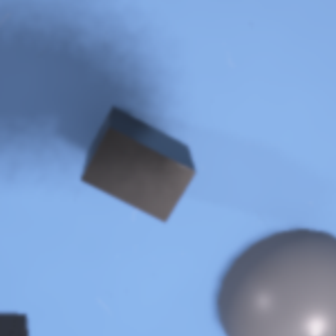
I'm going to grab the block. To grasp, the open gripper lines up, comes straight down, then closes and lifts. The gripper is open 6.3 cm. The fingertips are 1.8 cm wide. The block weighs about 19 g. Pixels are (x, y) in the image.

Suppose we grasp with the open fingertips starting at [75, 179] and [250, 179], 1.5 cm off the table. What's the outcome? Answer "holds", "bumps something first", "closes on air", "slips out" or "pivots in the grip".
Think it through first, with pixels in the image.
Way in: clear.
The fingers overlap it by 1.8 cm from their tips.
Width at the pads: 3.7 cm
Once gripped, the pads press on it about 15° from head-on.
Weight: about 19 g
Center of mass: [137, 161], 0.7 cm horizontally from the middle of where it's gripped
The pads can hold that.
Answer: holds
